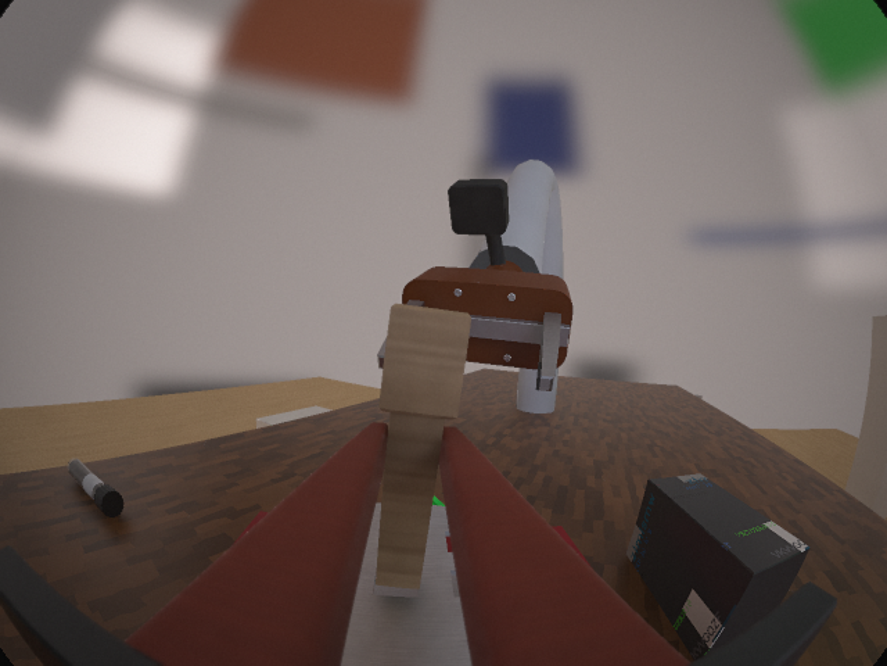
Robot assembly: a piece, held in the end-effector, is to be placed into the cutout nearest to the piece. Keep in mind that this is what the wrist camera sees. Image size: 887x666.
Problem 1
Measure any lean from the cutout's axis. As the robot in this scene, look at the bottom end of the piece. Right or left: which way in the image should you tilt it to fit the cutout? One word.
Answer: right
